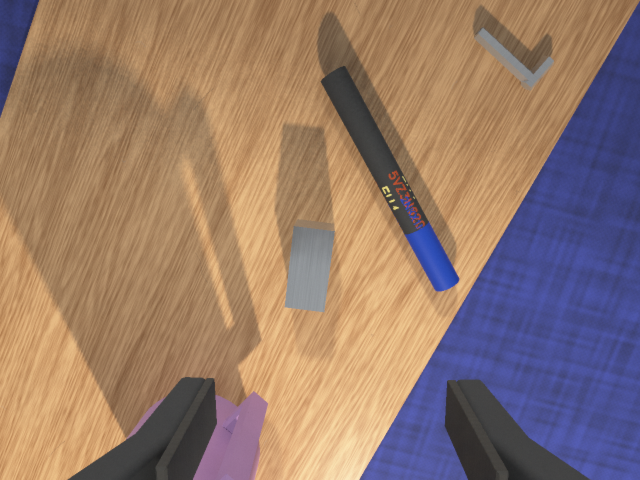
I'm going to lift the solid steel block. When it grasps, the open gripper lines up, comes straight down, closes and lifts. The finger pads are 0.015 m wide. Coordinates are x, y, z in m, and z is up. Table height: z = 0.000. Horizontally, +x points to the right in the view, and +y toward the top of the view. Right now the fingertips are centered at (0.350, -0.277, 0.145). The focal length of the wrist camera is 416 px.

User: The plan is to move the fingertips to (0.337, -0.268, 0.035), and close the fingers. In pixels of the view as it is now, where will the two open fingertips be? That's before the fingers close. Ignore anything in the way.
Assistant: (245, 272) and (366, 272)

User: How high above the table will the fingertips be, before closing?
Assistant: 0.035 m

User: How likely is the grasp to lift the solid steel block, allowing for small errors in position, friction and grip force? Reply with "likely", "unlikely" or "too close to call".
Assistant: unlikely

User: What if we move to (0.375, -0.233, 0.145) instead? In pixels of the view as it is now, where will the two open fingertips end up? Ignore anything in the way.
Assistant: (301, 250) and (549, 251)

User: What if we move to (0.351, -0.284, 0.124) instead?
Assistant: (234, 386) and (428, 387)

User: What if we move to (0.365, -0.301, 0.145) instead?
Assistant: (268, 474) and (490, 477)

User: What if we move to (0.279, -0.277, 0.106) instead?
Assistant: (58, 341) and (228, 342)

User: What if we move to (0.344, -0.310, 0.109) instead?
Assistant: (229, 428) and (400, 429)
